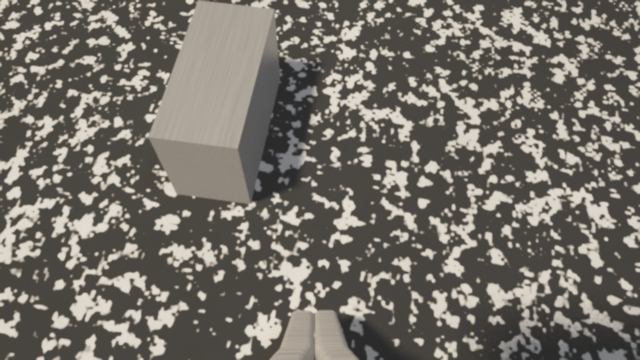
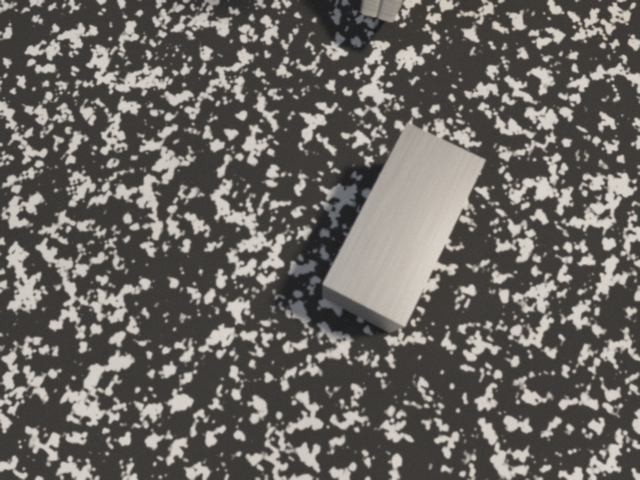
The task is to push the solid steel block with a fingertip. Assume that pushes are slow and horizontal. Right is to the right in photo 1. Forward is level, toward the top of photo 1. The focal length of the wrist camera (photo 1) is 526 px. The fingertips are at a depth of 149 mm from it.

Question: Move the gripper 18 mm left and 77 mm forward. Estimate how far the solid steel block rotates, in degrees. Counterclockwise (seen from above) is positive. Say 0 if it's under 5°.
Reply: 0
